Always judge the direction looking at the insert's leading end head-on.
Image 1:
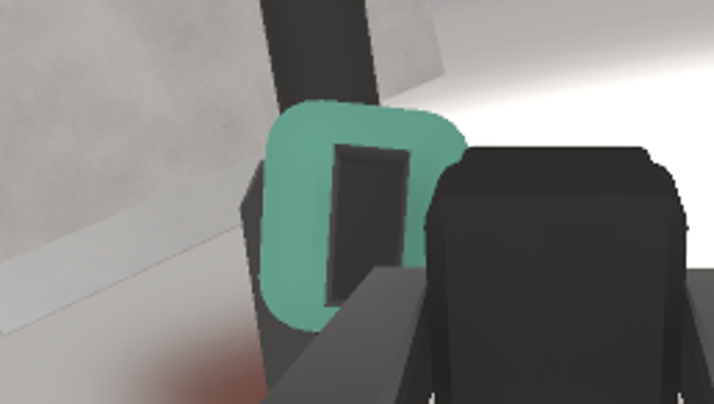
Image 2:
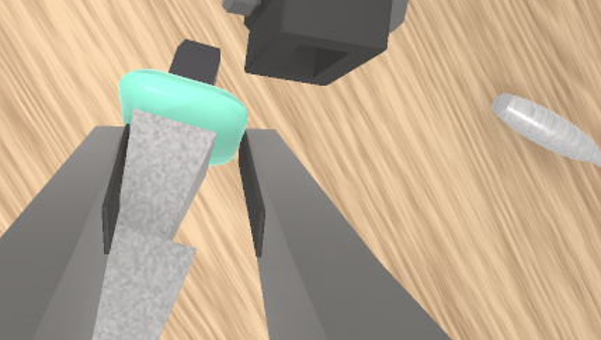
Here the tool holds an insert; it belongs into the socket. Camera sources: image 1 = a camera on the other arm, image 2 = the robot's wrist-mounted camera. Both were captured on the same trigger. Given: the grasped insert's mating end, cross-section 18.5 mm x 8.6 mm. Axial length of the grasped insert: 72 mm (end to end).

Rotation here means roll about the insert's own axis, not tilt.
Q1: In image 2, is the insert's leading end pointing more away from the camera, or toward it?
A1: Away

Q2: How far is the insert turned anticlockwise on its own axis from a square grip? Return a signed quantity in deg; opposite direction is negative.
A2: 2
